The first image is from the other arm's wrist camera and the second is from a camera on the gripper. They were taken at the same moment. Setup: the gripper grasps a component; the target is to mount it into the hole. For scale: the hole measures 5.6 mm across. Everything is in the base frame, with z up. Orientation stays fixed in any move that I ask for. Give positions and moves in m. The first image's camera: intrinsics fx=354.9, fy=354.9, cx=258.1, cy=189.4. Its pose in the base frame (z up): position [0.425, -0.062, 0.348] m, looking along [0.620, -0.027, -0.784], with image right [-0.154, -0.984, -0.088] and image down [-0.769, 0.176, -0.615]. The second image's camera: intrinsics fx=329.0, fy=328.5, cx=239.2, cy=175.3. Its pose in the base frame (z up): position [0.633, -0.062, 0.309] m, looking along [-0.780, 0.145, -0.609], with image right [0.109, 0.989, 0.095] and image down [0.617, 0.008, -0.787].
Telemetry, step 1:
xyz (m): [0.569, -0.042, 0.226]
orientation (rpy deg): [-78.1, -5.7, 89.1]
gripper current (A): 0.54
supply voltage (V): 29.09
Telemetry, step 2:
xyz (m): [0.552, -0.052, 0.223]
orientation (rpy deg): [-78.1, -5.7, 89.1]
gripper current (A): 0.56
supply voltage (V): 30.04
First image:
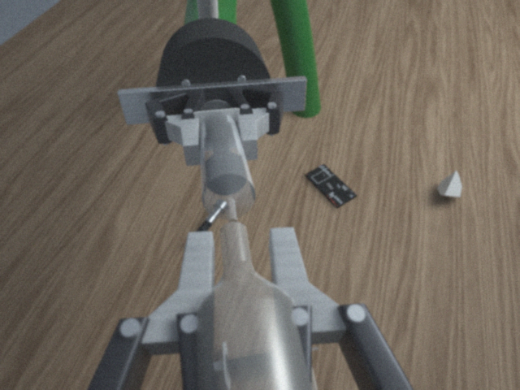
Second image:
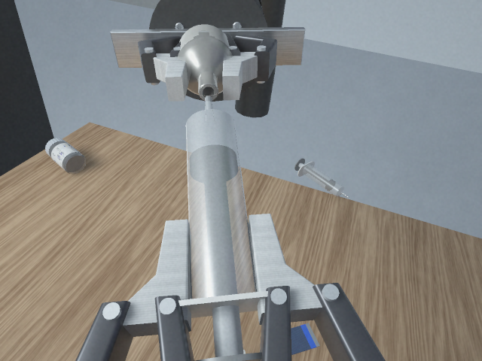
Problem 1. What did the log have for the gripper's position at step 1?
[0.569, -0.042, 0.226]
